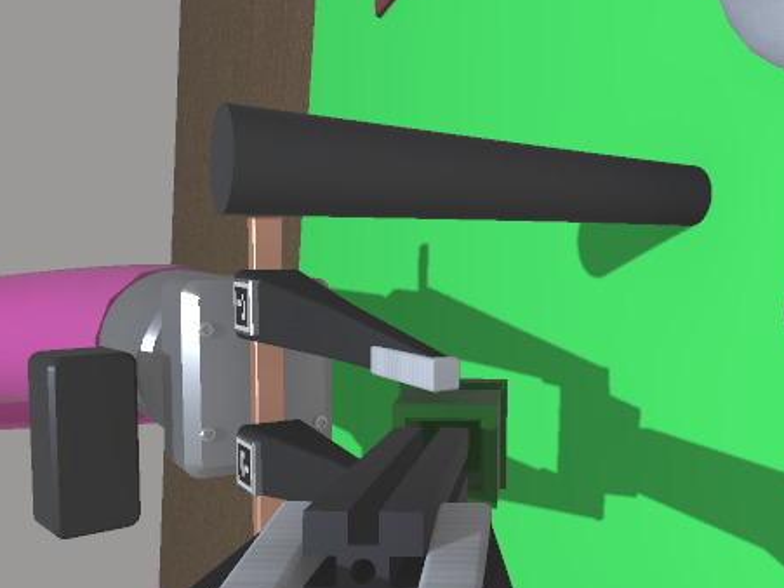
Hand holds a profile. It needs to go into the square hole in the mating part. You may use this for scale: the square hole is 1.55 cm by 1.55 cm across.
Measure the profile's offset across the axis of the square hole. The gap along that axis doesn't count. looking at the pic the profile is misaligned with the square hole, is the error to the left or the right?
to the left
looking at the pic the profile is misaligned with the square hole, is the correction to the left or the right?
to the right
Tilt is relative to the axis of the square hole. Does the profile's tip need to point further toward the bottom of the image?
No
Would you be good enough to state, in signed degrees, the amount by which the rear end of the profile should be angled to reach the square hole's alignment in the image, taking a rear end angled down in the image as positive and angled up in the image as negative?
+4°
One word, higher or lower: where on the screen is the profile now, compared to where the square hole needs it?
higher
